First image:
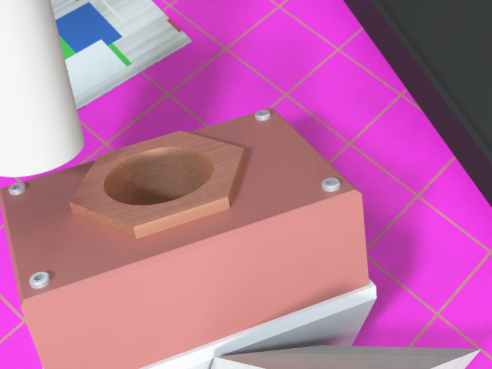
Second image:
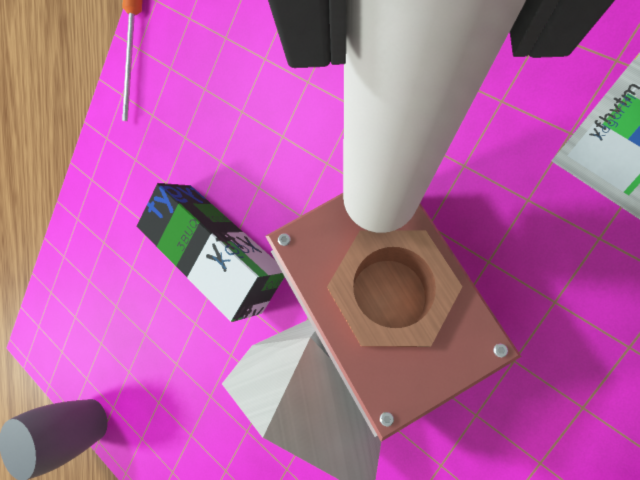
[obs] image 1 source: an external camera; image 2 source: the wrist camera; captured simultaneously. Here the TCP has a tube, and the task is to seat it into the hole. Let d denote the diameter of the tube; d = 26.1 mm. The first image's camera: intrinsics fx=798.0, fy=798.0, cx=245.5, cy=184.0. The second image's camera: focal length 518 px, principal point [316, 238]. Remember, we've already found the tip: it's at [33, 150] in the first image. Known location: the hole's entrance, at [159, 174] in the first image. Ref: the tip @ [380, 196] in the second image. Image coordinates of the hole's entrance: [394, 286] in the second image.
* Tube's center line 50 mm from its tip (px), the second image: [395, 139]
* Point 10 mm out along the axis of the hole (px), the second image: [397, 282]
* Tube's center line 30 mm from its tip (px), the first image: [2, 40]
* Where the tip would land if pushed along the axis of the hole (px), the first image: [45, 188]

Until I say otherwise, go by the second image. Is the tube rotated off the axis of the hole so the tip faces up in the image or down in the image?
Up

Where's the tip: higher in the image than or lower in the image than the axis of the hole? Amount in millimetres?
Higher, 30 mm

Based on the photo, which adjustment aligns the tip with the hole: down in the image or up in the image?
Down
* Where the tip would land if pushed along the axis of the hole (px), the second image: [378, 206]
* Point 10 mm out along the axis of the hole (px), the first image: [151, 140]
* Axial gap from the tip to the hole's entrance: 11 mm

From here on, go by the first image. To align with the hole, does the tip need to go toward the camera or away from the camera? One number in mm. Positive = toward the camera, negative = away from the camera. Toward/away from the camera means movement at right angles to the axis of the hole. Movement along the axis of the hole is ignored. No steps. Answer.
+9

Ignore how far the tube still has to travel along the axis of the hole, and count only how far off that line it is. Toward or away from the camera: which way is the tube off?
Away from the camera
